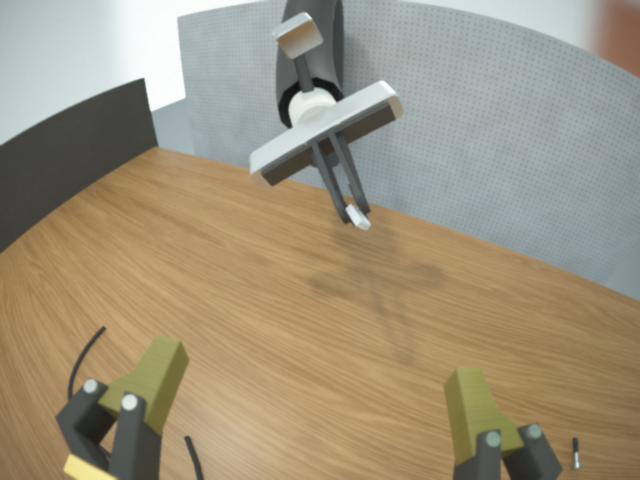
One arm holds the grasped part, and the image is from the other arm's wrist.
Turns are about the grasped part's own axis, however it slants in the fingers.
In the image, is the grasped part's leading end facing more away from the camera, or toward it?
Toward
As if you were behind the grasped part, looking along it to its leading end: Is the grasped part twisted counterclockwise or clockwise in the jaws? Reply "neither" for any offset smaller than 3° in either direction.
Clockwise
